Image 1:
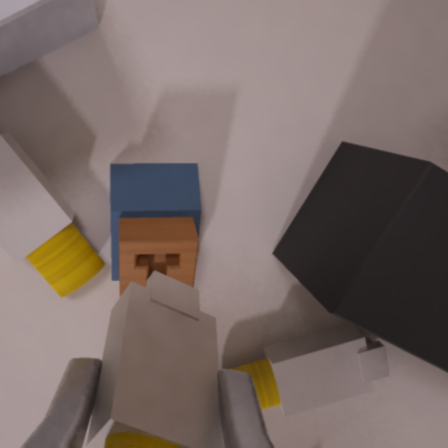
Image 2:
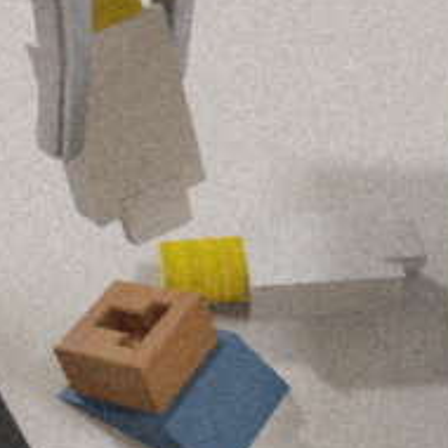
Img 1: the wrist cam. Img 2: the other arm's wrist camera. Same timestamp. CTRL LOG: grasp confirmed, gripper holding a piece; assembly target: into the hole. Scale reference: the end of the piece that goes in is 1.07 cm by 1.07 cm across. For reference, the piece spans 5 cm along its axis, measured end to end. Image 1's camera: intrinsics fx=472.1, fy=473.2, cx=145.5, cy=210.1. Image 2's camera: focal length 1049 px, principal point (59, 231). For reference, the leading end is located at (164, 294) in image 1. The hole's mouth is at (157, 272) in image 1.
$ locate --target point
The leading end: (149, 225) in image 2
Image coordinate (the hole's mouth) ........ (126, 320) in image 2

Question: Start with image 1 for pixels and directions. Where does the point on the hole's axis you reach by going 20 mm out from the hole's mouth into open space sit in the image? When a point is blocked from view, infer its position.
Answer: (165, 329)
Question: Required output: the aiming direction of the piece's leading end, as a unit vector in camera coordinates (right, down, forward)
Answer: [0.08, -0.57, 0.81]
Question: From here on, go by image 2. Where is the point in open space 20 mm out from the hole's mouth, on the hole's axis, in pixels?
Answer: (90, 231)
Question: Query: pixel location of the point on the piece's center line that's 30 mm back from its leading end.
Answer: (100, 49)
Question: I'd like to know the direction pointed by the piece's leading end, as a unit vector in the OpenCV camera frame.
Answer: [0.28, 0.88, 0.39]
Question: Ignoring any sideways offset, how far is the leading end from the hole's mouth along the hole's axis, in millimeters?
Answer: 22.0 mm
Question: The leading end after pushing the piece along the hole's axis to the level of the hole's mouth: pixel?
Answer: (188, 328)
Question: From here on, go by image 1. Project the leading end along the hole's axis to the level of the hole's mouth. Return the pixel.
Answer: (156, 233)
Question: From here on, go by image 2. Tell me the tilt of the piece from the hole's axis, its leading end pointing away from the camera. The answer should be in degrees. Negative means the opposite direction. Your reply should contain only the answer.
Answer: -7
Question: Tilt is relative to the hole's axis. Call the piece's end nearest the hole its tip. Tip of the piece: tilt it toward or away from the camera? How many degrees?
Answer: Away, 7°
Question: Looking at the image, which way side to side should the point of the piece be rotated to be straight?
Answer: Right
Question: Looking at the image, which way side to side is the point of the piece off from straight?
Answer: Left
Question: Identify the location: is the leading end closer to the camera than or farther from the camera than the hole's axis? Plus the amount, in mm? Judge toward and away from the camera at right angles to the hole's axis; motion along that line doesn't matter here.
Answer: closer, 8.7 mm
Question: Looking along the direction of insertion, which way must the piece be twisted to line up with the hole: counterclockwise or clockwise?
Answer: counterclockwise
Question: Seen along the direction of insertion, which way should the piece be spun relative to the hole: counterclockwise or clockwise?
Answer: It should be spun counterclockwise.
